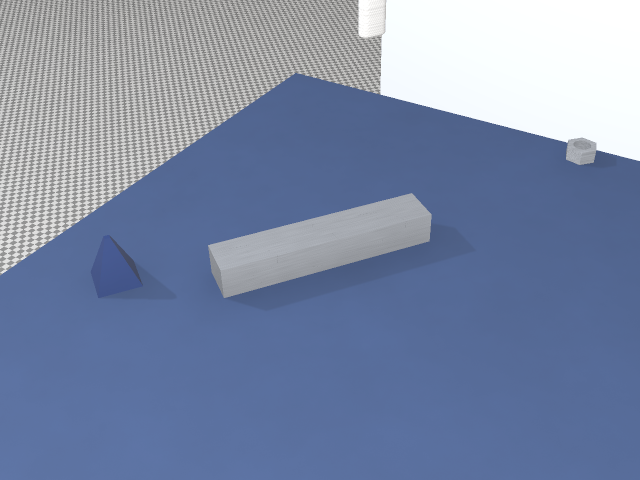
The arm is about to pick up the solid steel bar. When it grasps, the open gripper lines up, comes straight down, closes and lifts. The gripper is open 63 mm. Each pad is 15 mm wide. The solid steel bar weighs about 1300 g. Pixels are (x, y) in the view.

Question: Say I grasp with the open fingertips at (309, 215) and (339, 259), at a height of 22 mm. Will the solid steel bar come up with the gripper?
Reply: Yes.
